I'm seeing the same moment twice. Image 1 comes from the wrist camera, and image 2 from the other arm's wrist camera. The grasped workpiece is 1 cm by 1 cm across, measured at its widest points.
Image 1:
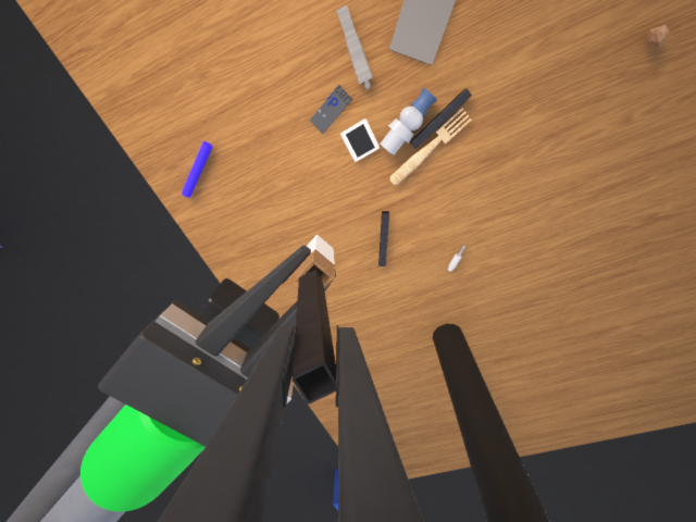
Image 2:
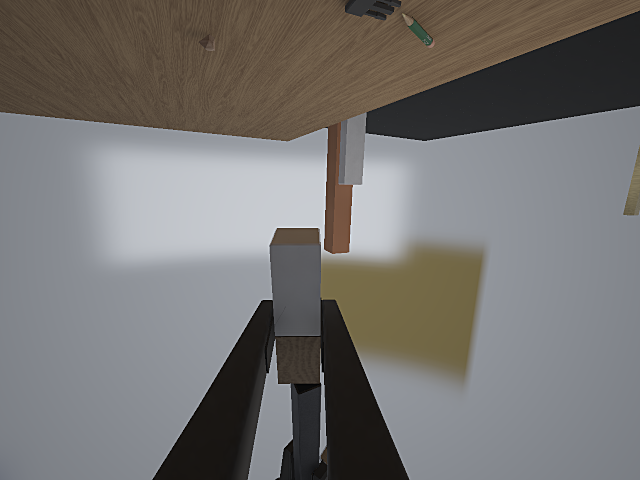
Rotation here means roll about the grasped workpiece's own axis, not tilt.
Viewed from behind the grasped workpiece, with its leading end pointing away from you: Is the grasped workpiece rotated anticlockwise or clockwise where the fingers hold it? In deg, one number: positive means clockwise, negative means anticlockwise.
-27
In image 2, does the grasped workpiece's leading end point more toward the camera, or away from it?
Toward
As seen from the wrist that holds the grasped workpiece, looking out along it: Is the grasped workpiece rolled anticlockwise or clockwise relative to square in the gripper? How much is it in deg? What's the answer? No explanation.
Anticlockwise, 27 degrees
